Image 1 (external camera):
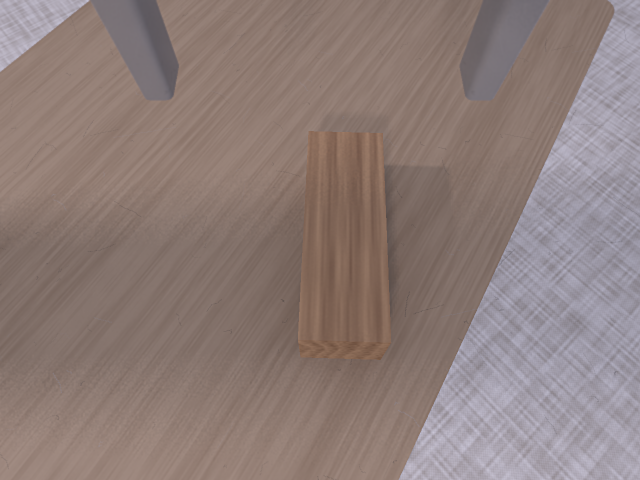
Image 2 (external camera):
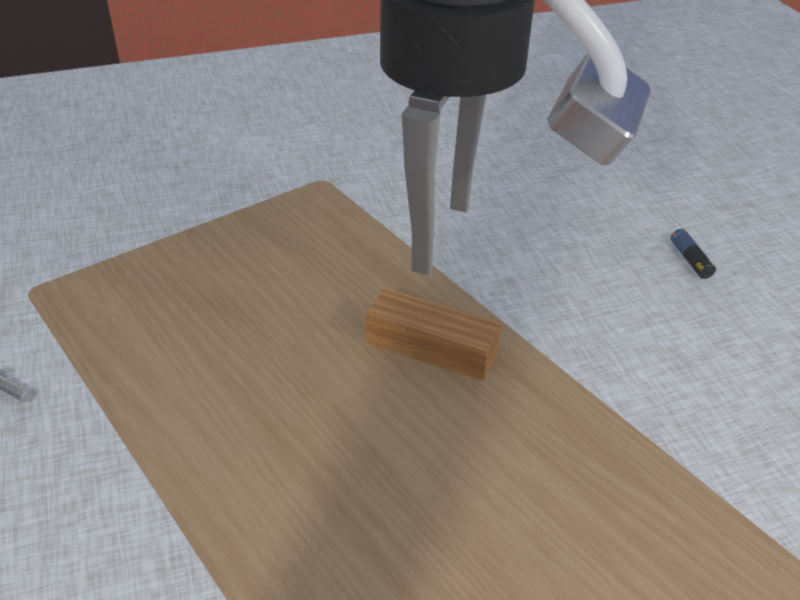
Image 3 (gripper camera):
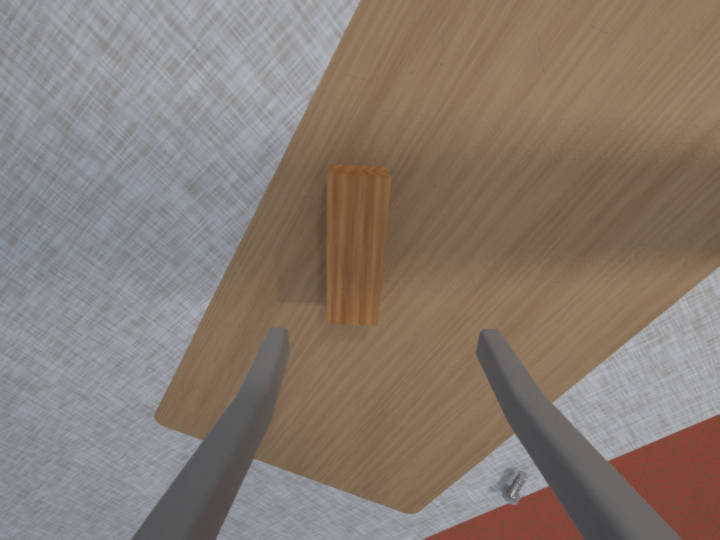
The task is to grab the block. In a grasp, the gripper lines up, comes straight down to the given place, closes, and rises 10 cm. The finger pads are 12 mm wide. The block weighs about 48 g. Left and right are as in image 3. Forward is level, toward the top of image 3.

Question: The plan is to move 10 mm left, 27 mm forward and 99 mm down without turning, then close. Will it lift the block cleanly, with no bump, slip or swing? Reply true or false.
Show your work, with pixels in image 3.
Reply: Open fingertips: [298, 191] and [411, 192]
Their height above the table: 7 mm
Way in: clear.
The fingers overlap it by 21 mm from their tips.
Width at the pads: 31 mm
Once gripped, the pads press on it head-on.
Weight: about 48 g
Center of mass: [355, 248], 32 mm horizontally from the middle of where it's gripped
The pads can hold that.
Answer: true

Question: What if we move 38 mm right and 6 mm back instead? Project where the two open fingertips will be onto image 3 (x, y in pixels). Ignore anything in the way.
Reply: [401, 355] and [584, 356]

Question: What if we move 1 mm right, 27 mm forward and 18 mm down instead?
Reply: [294, 246] and [475, 248]

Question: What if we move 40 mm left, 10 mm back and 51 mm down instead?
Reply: [228, 291] and [360, 292]

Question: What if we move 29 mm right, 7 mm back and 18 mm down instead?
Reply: [371, 327] and [532, 328]

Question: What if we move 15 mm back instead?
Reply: [294, 375] and [472, 376]

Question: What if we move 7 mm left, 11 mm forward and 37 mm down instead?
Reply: [285, 264] and [437, 266]

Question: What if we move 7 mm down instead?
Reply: [292, 328] and [471, 329]

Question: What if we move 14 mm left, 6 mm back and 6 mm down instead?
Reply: [256, 345] and [432, 346]
